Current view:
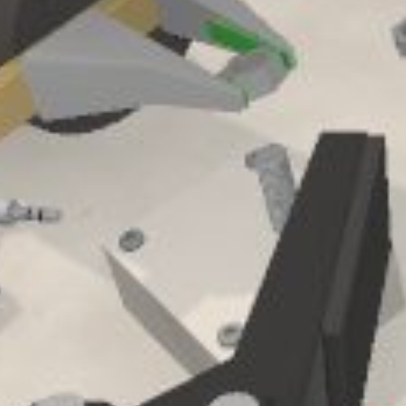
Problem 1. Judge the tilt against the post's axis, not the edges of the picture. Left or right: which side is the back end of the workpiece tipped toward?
Left
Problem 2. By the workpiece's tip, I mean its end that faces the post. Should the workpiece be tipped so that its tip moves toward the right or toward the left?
Its tip should move toward the left.
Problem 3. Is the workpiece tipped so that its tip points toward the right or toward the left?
Its tip points toward the right.
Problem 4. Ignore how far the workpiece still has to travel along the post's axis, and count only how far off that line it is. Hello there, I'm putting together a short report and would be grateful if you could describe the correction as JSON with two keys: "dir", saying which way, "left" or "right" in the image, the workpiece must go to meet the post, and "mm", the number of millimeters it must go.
{"dir": "left", "mm": 1.4}
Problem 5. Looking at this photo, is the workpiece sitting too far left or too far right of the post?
It's sitting too far right.
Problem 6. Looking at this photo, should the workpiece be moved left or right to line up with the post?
It should be moved left.
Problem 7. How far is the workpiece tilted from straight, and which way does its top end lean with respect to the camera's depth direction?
14.1 degrees, top end away from the camera
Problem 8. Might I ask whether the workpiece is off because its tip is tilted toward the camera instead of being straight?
Yes
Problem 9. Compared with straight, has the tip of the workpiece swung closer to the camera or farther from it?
closer
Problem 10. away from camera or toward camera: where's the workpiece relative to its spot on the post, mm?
away from camera, 4.7 mm
